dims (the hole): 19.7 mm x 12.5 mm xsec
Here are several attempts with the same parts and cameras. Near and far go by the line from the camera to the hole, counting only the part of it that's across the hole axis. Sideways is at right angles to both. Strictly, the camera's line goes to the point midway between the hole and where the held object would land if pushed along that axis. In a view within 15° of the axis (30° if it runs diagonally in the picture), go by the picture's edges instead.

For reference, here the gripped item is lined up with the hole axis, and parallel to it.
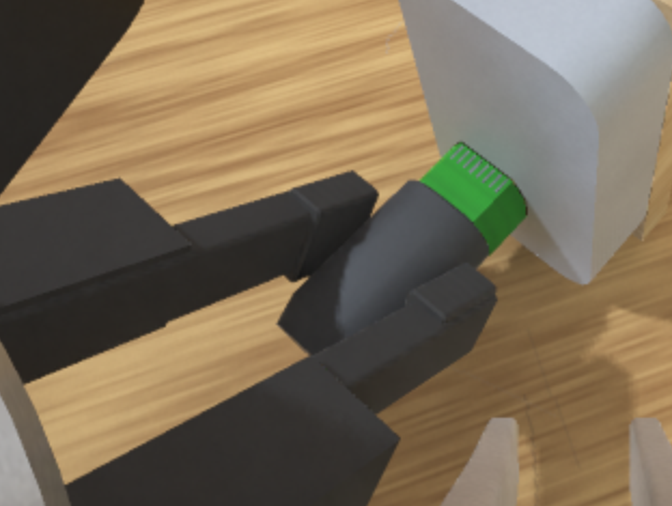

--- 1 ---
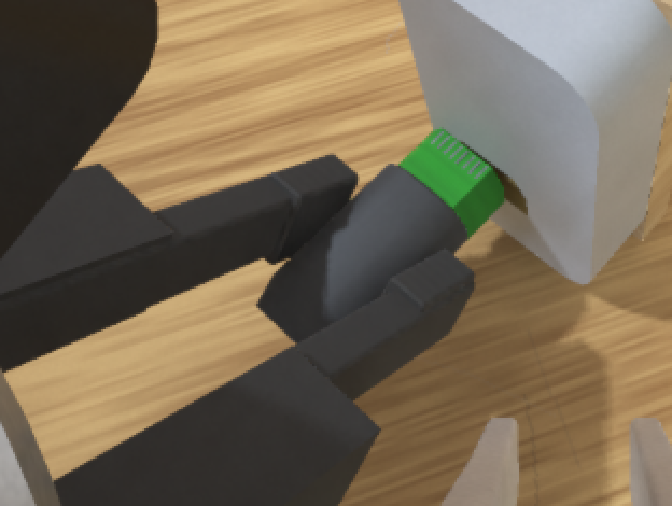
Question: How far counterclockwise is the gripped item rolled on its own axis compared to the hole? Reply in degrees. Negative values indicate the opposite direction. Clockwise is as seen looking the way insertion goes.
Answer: -4

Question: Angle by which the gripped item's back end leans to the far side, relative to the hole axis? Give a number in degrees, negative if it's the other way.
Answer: 1

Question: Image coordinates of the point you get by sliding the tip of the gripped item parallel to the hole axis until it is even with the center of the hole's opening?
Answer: x=469, y=159

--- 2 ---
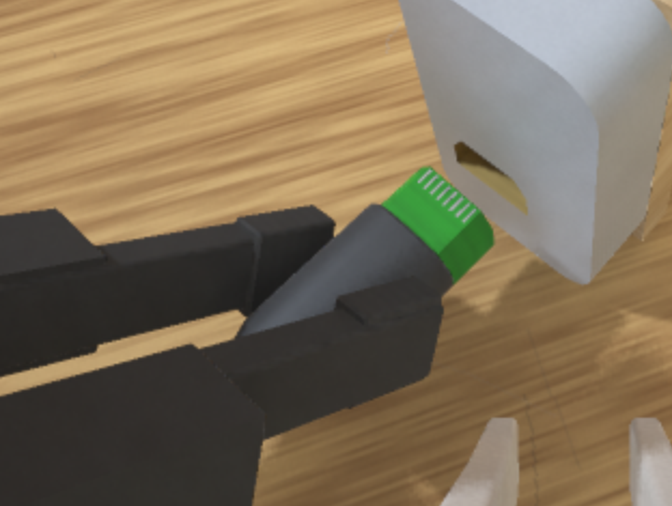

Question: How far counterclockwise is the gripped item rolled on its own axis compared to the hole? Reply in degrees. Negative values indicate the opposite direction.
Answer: -4

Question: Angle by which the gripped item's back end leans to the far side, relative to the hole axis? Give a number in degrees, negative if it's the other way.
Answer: 2

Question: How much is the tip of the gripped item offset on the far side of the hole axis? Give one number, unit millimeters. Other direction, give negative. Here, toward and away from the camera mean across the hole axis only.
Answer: -4.8

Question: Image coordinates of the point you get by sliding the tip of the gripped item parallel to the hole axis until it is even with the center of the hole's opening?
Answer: x=491, y=166

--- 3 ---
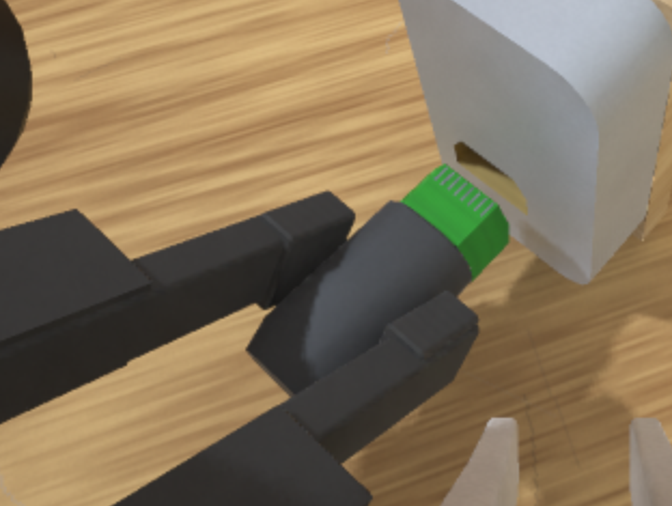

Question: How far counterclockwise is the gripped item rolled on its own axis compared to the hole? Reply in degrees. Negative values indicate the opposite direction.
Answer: -2

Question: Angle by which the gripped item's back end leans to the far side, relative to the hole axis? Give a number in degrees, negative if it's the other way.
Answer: -4

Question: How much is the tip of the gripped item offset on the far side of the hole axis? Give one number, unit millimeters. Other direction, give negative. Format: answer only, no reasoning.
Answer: -3.8

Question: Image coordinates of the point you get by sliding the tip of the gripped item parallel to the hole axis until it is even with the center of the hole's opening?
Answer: x=497, y=173

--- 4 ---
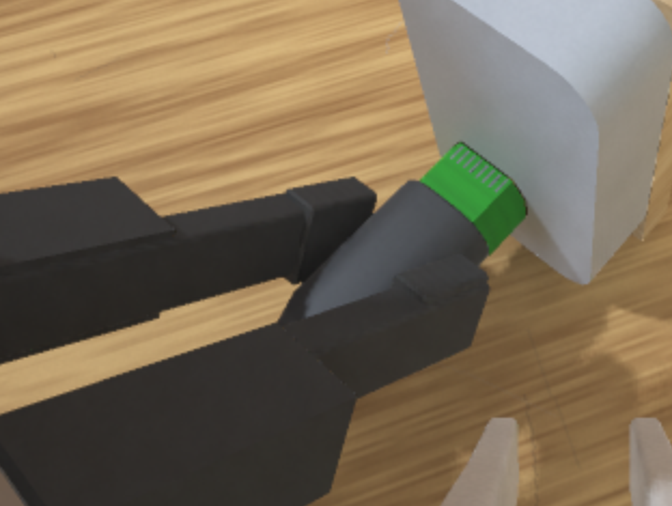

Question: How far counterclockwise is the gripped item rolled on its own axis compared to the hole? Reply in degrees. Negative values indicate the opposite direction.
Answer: 0

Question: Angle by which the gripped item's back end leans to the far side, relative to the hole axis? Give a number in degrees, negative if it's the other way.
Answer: 0

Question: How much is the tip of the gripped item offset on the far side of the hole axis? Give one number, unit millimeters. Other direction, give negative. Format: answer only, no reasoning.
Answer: 0.0

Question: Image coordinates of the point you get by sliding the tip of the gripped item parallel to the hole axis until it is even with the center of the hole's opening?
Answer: x=489, y=175
